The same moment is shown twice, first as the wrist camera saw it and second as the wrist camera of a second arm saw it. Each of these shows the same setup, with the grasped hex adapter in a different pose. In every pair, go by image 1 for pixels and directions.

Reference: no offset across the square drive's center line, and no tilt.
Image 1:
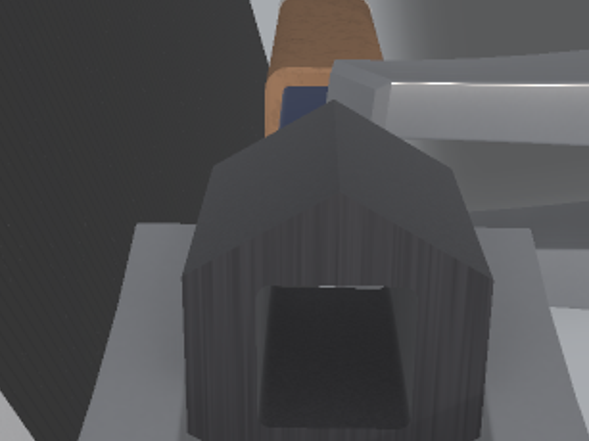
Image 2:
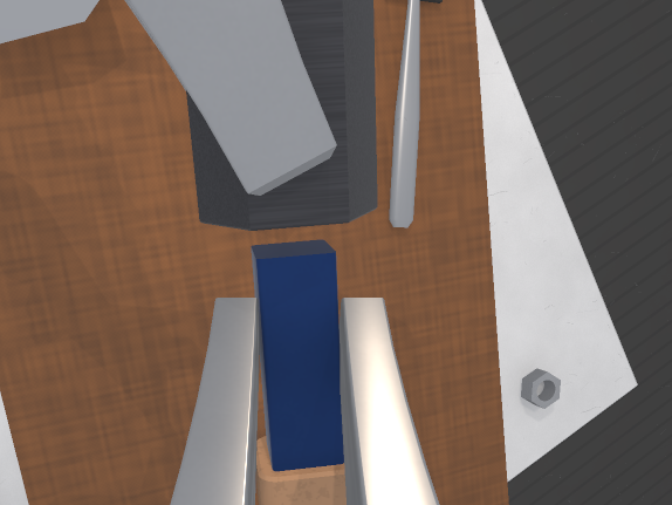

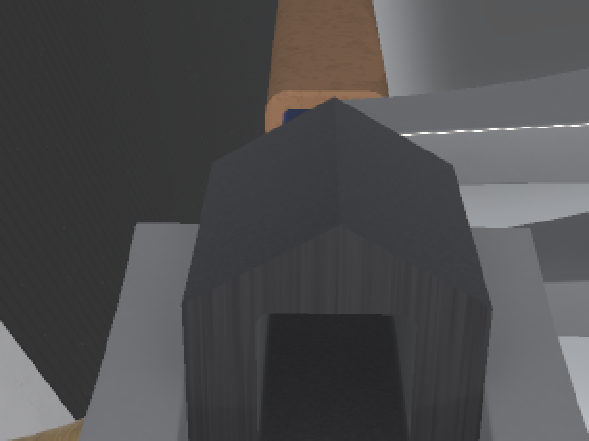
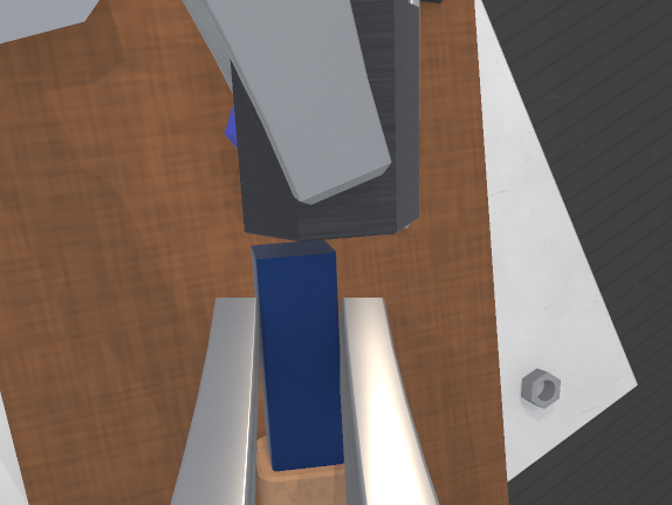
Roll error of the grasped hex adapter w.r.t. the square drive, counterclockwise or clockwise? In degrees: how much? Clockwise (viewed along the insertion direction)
0°
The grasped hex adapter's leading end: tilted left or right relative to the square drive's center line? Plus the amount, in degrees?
0°
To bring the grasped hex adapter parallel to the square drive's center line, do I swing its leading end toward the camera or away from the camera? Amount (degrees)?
0°
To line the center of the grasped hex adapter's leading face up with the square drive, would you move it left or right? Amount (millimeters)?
0 mm
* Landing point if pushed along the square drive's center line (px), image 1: [330, 214]
